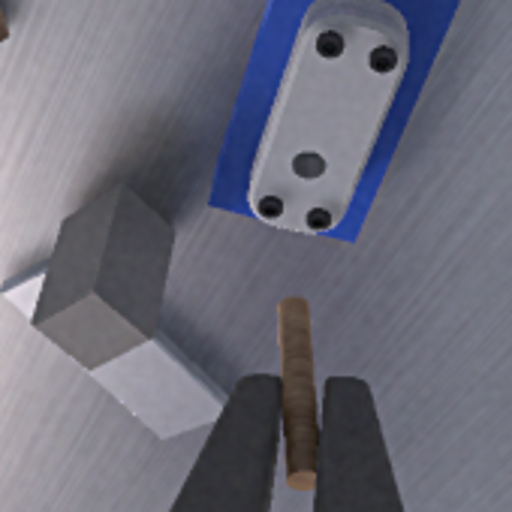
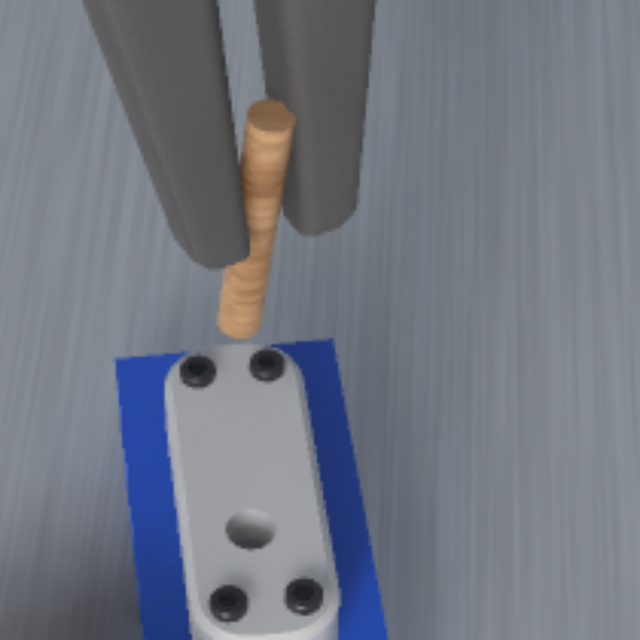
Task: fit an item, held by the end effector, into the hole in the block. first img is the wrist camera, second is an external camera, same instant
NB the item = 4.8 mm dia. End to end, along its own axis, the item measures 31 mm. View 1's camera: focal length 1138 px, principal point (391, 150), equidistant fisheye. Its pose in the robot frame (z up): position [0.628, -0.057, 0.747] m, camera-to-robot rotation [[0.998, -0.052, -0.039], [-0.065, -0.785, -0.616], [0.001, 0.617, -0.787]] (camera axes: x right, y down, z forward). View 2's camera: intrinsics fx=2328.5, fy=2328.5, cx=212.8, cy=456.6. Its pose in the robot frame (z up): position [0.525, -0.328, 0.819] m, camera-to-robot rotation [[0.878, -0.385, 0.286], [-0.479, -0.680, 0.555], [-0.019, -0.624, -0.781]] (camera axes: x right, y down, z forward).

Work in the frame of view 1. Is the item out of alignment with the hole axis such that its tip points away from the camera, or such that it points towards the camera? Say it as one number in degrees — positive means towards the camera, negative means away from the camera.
2.3
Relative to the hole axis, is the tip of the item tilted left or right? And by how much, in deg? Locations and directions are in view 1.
6.1 deg left
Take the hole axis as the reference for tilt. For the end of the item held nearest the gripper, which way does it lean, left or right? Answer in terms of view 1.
right
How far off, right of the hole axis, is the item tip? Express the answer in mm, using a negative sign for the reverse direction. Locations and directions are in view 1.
-0.5
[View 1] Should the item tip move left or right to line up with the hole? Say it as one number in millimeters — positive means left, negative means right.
-0.5
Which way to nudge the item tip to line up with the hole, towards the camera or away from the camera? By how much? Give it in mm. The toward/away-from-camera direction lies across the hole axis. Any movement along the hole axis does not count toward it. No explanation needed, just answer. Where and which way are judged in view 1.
1.8 mm away
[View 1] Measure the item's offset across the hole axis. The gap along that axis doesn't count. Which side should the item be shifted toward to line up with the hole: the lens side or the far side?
the far side
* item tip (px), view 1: (293, 306)
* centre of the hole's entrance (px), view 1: (308, 165)
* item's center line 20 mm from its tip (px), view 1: (300, 415)
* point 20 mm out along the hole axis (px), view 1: (302, 243)
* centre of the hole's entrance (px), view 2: (250, 529)
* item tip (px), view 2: (239, 321)
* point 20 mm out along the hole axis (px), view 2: (249, 424)
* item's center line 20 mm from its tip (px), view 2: (259, 192)
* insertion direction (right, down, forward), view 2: [0.02, 0.62, 0.78]
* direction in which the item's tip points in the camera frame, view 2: [-0.09, 0.62, 0.78]
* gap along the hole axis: 35.8 mm
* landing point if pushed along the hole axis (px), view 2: (242, 518)
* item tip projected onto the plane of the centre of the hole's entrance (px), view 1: (306, 157)
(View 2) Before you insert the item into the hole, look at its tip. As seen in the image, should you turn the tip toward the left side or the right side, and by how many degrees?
The right side, 6.5 degrees
